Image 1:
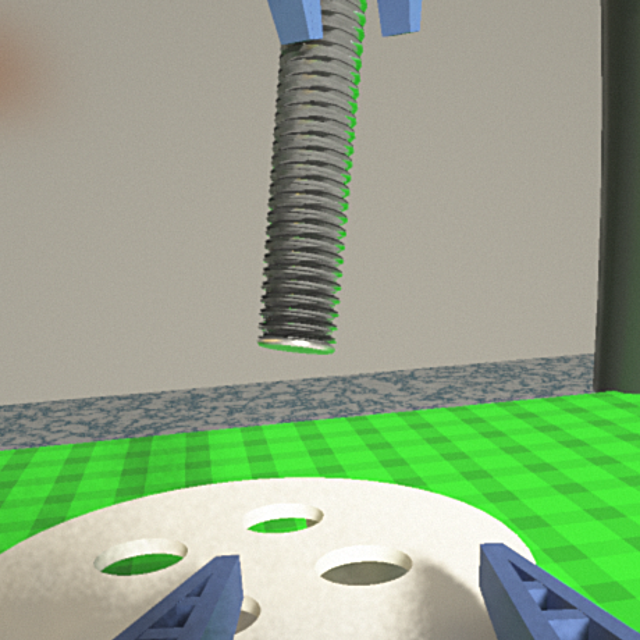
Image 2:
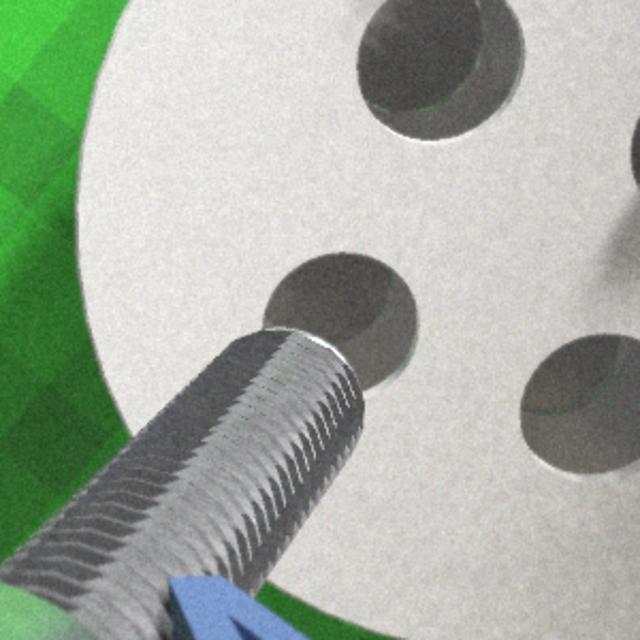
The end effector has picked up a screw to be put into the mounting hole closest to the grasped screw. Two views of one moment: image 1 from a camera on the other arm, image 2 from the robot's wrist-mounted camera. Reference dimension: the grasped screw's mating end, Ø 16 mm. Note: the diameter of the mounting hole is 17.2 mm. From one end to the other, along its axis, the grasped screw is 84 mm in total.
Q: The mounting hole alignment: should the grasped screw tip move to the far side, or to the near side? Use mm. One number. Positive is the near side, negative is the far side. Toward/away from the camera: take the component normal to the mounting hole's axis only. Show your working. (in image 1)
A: Image 1: leading end at (296, 349), mounting hole at (282, 517)
Image 2: leading end at (283, 405), mounting hole at (340, 329)
Let g be the gap along the axis, d the offset away from image 1's camera, and s the offset to the right in image 1
s ≈ 5.6 mm
In image 1 it looks 32.7 mm out along the axis: 0.94 g + 0.35 d - 0.01 s = 32.7
In image 2 it looks -7.0 mm across the axis (right is positive): -0.9 d - 0.43 s = -7.0
Solving: g = 32.9 mm, d = 5.1 mm
Answer: 5.1
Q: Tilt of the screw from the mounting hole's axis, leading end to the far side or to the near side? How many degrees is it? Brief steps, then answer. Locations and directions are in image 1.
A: If it were straight, the screw would be seen about 81° from end-on
It's seen about 95° from end-on
Its tail end leans 95 - 81 = 14° to the far side, so its leading end points to the near side
Answer: 14° to the near side
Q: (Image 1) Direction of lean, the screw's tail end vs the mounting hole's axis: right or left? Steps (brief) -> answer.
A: Leading end at (296, 349)
50 mm back along its center line: (319, 79)
If it were straight, that would be at (272, 56)
The difference has a component of 47.3 px right
At about 5.54 px/mm, that's 47.3 / 5.54 = 8.5 mm
Its tail end leans asin(8.5 / 50) = 10° that way, so its leading end points left
Answer: right
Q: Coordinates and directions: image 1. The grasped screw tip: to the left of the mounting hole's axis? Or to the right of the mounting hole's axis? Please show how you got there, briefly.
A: Leading end at (296, 349), mounting hole at (282, 517)
Gap along the axis ≈ 33.1 mm
Pushed straight in, it lands at (308, 507)
Its miss has a component of 27.0 px right
Scale that way ≈ 4.8 px/mm
Offset = 27.0 / 4.8 = 5.6 mm
Answer: right
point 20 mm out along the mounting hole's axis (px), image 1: (273, 422)
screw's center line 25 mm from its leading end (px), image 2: (207, 497)
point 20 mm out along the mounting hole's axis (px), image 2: (354, 375)
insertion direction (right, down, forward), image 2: [0.13, -0.35, 0.93]
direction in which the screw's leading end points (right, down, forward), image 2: [0.41, -0.37, 0.83]
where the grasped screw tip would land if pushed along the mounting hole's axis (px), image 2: (270, 325)
